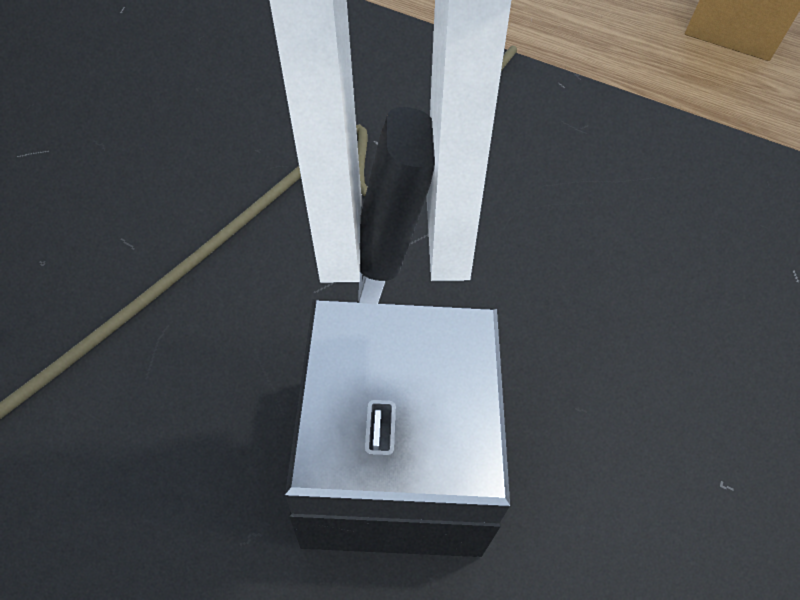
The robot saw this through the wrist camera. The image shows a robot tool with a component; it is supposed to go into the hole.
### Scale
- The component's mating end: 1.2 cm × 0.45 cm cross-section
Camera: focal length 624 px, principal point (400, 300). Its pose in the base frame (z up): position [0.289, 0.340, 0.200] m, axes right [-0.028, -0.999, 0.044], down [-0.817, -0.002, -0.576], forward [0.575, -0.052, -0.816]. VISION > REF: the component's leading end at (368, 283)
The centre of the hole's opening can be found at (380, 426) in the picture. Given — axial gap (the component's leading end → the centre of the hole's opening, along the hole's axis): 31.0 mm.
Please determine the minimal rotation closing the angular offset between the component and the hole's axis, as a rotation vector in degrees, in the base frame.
[-10, 0, 0]
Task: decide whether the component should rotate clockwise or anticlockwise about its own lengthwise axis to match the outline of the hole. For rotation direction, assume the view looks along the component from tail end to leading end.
Clockwise
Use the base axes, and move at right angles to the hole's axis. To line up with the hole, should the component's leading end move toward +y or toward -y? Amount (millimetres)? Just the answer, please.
3.2 mm -y
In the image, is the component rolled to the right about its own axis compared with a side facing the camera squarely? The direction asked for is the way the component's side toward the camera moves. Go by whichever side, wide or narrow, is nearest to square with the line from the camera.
Yes
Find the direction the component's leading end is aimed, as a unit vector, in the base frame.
[0.00, 0.17, -0.99]
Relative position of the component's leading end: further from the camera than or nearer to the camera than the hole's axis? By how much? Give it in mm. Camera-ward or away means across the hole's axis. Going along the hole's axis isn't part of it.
22.3 mm further
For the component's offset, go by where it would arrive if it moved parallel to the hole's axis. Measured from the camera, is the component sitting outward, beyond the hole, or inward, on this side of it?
Outward
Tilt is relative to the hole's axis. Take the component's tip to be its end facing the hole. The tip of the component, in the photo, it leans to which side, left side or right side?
left
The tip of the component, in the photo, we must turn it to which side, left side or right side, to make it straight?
right
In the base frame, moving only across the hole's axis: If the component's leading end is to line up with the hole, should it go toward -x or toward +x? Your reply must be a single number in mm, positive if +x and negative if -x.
-22.4
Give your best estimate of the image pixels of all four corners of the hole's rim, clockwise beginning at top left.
(371, 403), (392, 404), (390, 451), (368, 450)
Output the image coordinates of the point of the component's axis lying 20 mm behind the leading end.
(384, 227)
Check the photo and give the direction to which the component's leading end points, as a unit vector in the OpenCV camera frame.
[-0.21, 0.56, 0.80]
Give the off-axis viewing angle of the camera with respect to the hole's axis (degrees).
24
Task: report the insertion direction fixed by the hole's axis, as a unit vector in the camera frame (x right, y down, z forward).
[-0.04, 0.58, 0.82]
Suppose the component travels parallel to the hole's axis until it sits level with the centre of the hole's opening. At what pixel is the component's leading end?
(368, 350)
